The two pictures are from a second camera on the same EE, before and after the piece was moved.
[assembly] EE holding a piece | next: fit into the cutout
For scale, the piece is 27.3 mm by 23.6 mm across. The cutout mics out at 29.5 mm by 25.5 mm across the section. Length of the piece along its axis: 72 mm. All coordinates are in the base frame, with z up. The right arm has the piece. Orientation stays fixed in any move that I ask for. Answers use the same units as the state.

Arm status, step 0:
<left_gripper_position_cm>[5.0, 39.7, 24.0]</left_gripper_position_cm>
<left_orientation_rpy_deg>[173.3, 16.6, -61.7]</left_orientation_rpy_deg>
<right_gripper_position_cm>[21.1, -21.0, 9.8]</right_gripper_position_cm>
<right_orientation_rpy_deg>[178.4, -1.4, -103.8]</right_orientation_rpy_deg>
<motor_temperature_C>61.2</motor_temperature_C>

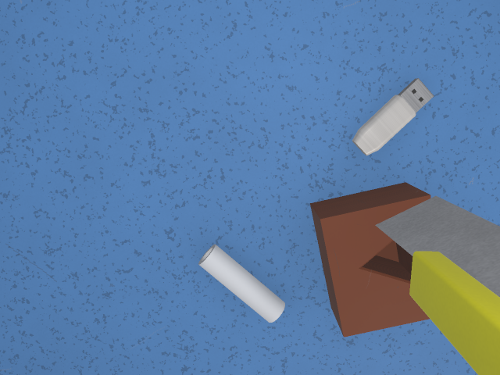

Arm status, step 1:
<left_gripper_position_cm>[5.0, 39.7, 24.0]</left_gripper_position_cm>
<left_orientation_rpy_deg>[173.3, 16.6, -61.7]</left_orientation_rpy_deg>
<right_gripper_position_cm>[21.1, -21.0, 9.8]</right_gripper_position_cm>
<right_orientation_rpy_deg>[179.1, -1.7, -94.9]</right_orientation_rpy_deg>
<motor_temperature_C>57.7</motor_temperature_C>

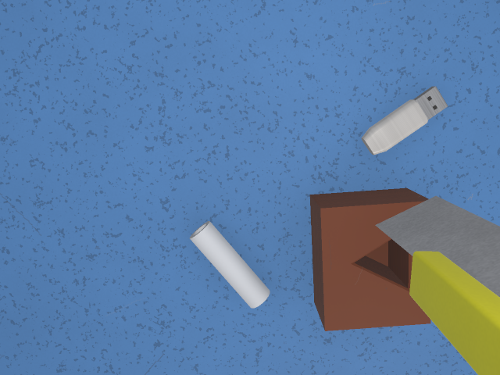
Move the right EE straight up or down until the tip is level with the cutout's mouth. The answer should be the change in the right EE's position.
[0.0, 0.0, -1.9]
